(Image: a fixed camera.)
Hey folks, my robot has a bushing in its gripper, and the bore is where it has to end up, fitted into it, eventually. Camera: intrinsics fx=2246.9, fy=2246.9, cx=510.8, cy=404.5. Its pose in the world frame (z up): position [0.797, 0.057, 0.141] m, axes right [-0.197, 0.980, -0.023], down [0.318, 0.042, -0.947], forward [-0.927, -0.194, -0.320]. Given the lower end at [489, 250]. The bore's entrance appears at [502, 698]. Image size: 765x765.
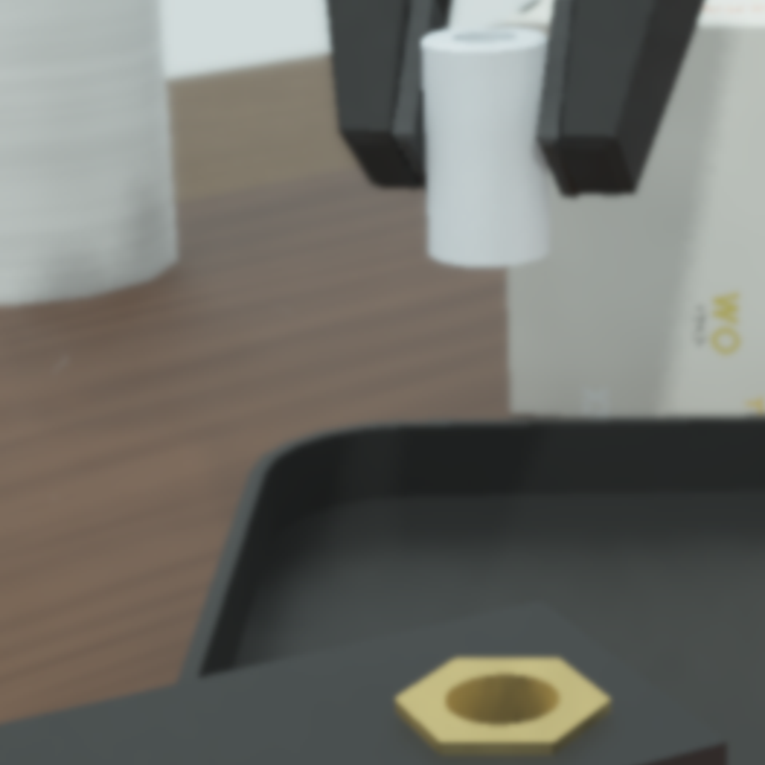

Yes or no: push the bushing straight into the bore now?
Yes. It's lined up and straight, so guide it straight in.
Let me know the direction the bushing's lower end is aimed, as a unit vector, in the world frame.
[0.00, 0.00, -1.00]
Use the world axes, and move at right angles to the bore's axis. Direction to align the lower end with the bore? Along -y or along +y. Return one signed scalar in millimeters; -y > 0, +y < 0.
0.0
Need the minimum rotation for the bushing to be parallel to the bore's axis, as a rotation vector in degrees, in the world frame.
[0, 0, 0]
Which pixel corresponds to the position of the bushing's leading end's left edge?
[429, 252]
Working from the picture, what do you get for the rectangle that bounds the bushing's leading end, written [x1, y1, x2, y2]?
[429, 235, 549, 266]
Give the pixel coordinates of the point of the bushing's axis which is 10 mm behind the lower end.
[486, 140]
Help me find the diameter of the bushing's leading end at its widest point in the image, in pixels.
120
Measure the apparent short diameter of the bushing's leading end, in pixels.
31
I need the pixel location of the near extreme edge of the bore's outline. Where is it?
[502, 725]
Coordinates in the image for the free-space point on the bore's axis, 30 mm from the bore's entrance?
[494, 403]
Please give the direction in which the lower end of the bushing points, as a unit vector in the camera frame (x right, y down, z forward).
[0.02, 0.95, 0.32]
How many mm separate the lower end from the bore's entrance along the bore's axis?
44.5 mm
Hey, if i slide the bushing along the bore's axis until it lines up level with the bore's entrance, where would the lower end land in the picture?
[501, 699]
